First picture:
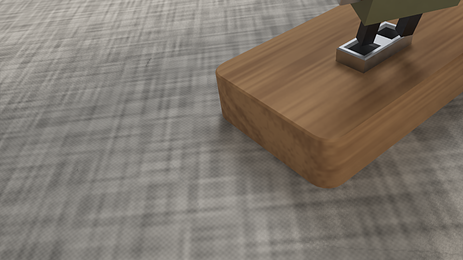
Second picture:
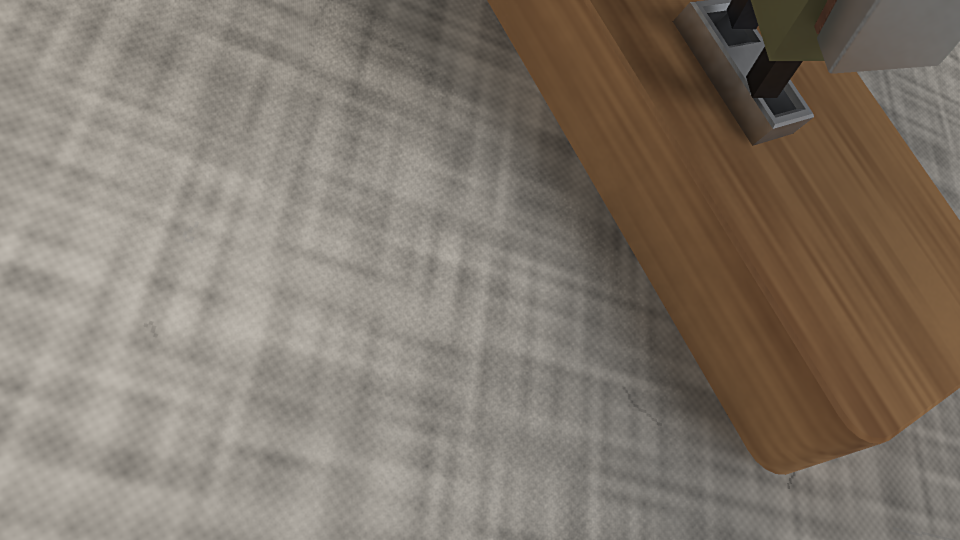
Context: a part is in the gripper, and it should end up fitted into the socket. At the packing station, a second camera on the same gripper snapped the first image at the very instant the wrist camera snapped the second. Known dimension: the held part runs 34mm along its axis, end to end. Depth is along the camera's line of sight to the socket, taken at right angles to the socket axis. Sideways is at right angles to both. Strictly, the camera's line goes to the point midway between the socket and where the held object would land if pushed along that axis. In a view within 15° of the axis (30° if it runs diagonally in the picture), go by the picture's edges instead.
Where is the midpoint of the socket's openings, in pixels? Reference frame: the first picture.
(375,38)
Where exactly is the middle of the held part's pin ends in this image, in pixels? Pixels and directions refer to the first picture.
(384,36)
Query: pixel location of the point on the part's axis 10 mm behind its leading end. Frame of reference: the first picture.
(395,8)
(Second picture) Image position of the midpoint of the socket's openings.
(754,57)
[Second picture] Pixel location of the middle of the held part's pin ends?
(751,52)
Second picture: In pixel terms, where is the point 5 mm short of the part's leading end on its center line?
(766,27)
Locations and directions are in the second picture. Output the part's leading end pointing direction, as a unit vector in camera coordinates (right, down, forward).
[-0.12, 0.44, 0.89]
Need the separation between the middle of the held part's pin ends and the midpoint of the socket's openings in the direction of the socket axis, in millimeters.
1.6
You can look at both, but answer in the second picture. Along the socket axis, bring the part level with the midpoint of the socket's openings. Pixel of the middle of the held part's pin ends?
(743,60)
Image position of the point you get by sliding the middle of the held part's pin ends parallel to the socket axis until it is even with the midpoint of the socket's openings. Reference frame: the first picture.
(383,41)
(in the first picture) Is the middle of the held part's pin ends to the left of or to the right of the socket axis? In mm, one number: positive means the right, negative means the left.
2.2
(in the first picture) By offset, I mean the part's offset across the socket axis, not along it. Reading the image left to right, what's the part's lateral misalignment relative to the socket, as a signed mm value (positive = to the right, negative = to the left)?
+2.2 mm
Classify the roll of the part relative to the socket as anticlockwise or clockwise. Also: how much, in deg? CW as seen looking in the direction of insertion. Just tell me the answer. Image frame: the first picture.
24° clockwise
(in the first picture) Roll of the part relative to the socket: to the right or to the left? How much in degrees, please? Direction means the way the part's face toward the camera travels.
24° left
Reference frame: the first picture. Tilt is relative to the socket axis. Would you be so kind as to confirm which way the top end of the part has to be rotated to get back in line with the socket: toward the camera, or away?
Away
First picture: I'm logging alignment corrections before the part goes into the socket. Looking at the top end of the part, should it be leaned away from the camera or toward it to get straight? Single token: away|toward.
away
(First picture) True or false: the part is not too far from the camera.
True
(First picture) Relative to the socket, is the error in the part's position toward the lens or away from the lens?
Toward the lens
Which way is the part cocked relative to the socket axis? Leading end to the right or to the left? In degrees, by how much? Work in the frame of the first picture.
10° left
